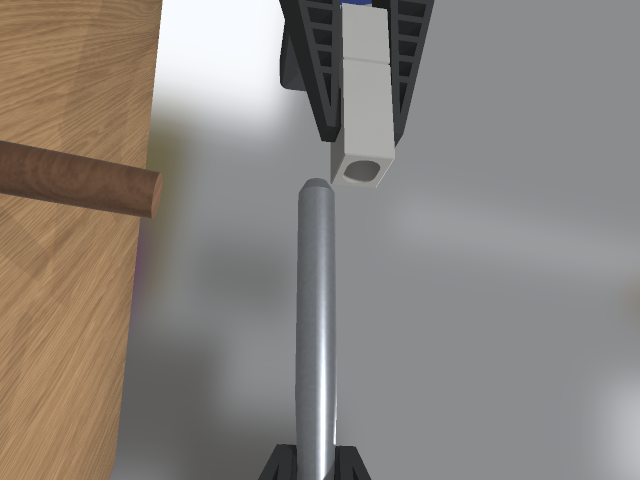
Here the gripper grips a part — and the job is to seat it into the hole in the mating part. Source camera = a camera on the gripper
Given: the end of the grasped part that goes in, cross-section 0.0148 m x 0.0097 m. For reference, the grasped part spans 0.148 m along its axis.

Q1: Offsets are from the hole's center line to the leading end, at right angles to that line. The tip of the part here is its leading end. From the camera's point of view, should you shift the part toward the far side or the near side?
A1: The far side
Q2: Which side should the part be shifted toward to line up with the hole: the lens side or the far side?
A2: the far side
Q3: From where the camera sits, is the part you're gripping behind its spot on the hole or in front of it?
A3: In front
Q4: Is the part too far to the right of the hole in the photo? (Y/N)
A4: N
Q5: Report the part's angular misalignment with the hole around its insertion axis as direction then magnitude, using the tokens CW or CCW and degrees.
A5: CCW 10
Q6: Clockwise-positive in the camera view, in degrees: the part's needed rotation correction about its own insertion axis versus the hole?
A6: 10°
